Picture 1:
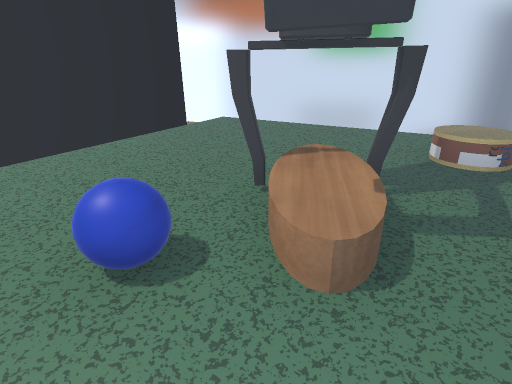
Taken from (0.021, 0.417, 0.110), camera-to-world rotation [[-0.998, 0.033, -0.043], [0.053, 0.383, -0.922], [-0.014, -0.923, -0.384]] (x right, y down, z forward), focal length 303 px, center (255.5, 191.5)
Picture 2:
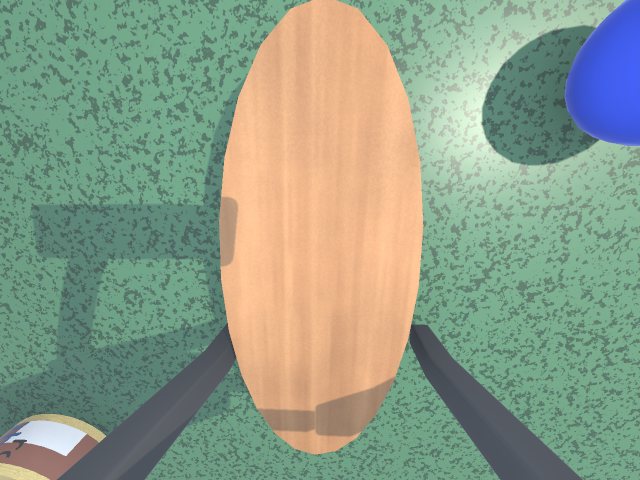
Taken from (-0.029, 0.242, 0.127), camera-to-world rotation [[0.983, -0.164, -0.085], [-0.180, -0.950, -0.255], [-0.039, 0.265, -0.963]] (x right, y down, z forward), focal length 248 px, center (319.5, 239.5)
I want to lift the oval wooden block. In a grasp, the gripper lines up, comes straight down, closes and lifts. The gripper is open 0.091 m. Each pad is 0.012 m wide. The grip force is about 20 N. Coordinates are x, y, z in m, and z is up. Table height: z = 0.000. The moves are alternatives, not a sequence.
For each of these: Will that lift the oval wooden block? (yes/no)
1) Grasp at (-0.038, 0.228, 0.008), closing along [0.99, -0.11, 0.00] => yes
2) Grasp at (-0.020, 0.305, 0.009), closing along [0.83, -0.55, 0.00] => no
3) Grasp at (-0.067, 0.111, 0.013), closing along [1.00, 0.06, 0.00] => no
